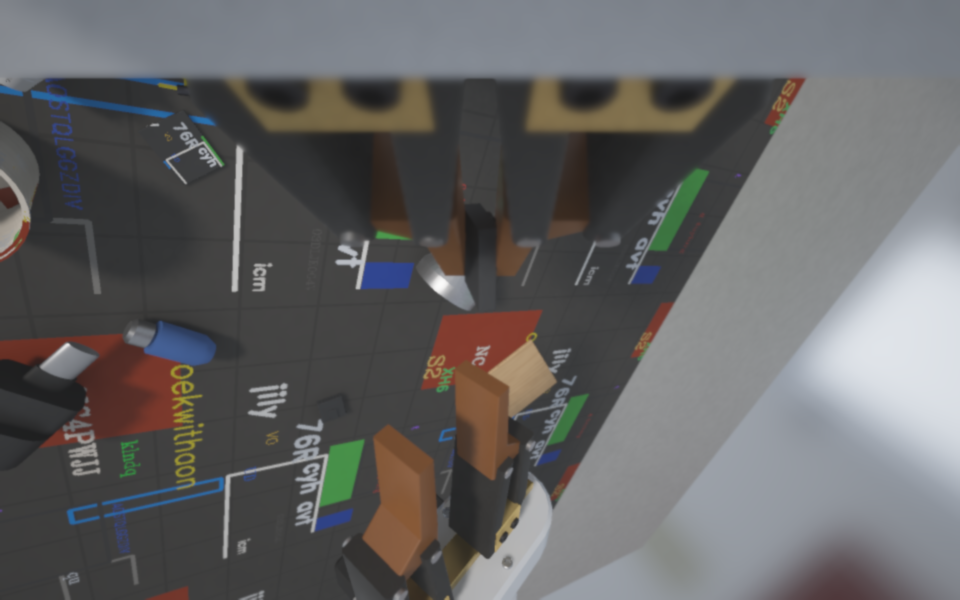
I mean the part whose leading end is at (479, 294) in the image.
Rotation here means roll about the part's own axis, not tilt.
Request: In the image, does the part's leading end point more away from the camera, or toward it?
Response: away
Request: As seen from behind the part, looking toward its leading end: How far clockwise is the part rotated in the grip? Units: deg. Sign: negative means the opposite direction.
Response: -13
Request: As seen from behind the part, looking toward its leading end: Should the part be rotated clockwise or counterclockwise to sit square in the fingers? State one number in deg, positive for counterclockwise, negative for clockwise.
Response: -13
